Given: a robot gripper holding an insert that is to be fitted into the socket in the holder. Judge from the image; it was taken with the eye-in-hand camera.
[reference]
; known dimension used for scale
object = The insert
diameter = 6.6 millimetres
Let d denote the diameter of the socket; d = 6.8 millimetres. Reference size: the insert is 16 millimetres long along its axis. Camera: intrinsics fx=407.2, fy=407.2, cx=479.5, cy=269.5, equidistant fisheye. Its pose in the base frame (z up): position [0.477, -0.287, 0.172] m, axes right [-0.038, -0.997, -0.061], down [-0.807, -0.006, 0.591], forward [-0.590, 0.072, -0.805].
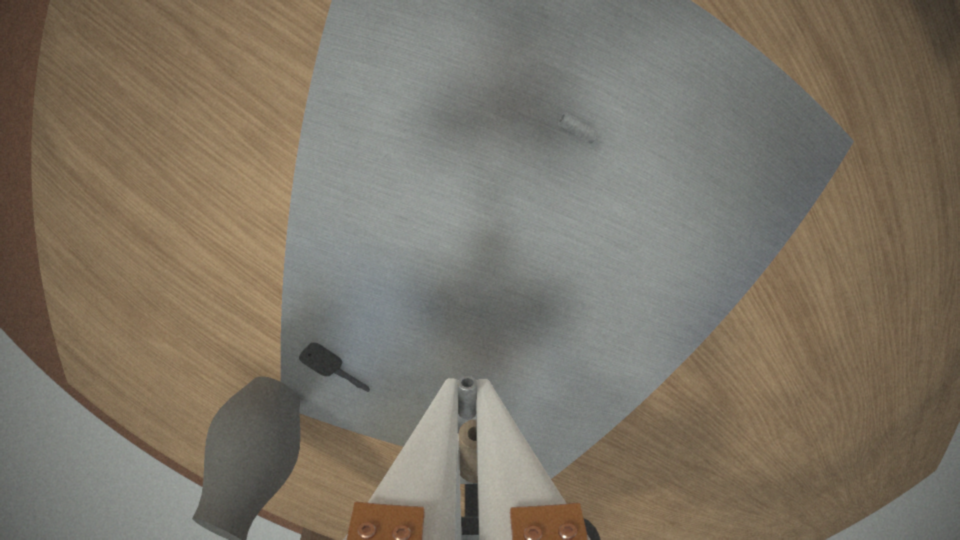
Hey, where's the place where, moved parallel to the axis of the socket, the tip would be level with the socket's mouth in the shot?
(467, 433)

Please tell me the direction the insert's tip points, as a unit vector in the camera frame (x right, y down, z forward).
[-0.02, 0.85, 0.53]

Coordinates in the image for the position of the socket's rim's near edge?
(475, 441)

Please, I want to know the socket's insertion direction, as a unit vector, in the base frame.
[-1.00, 0.06, -0.07]

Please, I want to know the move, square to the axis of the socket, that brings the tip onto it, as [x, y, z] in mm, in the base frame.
[-0.2, -3.4, -0.2]

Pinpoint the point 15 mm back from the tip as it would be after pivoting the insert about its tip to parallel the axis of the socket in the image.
(467, 390)

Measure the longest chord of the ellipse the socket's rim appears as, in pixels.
17 px

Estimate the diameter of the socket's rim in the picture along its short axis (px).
15 px

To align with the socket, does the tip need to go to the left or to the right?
right

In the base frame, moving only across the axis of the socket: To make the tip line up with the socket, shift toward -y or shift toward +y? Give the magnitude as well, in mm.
-y, 3.4 mm

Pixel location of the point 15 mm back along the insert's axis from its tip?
(467, 385)

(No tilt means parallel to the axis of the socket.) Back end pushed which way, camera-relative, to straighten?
Toward the camera.

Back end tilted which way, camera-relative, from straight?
Away from the camera.

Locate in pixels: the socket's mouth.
(475, 433)

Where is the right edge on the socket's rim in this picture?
(484, 433)

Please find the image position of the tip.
(467, 412)

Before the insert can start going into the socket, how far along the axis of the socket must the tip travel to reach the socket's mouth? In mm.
17.4 mm
